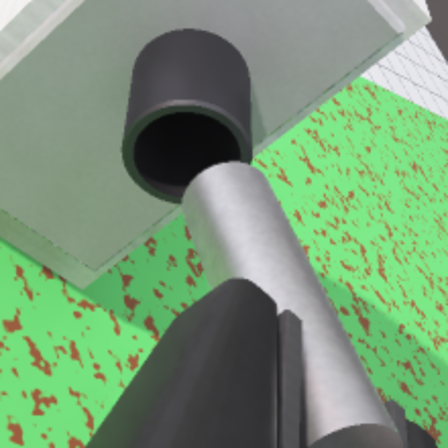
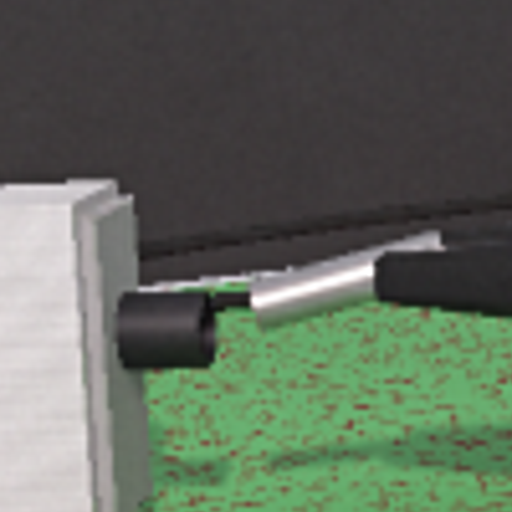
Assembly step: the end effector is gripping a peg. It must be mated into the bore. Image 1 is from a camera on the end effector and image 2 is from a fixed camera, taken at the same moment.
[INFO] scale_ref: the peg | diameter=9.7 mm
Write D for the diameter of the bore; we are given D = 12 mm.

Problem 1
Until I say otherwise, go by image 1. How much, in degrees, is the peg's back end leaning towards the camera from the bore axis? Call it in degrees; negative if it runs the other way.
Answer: 3

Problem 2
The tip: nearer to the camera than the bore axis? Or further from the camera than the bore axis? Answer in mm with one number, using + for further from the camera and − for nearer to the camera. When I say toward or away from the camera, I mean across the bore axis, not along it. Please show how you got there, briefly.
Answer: Image 1: tip at (227, 200), bore at (187, 156)
Image 2: tip at (255, 307), bore at (209, 329)
Let g be the gap along the axis, d the offset away from image 1's camera, and s the offset to the right in image 1
s ≈ 4.4 mm
In image 1 it looks 4.4 mm out along the axis: 0.59 g + 0.81 d - 0.03 s = 4.4
In image 2 it looks 8.7 mm out along the axis: 0.97 g + 0.18 d + 0.14 s = 8.7
Solving: g = 8.4 mm, d = -0.5 mm
Answer: -0.5

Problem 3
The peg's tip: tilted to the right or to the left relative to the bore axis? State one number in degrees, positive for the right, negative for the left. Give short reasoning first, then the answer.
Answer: Tip at (227, 200)
30 mm back along its center line: (319, 407)
If it were straight, that would be at (226, 429)
The difference has a component of 91.7 px to the right
At about 12.14 px/mm, that's 91.7 / 12.14 = 7.6 mm
Its back end leans asin(7.6 / 30) = 15° that way, so its tip points to the left
Answer: -15

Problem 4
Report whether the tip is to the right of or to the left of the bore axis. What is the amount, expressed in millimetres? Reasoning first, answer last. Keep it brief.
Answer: Tip at (227, 200), bore at (187, 156)
Gap along the axis ≈ 8.4 mm
Pushed straight in, it lands at (227, 154)
Its miss has a component of 39.5 px to the right
Scale that way ≈ 8.97 px/mm
Offset = 39.5 / 8.97 = 4.4 mm
Answer: right, 4.4 mm
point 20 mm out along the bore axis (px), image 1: (180, 278)
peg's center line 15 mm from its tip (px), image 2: (333, 285)
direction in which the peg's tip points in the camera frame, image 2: [-0.96, 0.27, 0.12]
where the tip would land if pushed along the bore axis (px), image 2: (211, 308)

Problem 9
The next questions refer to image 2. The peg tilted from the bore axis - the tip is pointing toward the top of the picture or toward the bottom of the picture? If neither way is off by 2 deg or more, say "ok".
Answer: down

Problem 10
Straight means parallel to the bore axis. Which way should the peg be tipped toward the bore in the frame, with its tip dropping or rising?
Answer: rising
